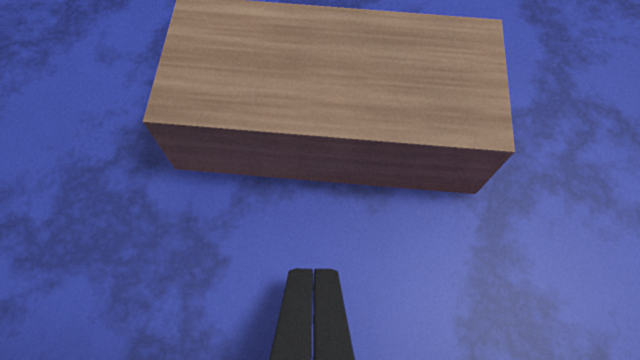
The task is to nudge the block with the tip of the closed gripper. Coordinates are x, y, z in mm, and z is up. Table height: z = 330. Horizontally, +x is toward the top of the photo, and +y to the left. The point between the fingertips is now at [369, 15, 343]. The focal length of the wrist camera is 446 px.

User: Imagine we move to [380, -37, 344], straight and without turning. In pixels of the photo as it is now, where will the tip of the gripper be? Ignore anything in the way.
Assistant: [501, 232]

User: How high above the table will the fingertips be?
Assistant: 14 mm

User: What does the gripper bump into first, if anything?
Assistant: Nothing
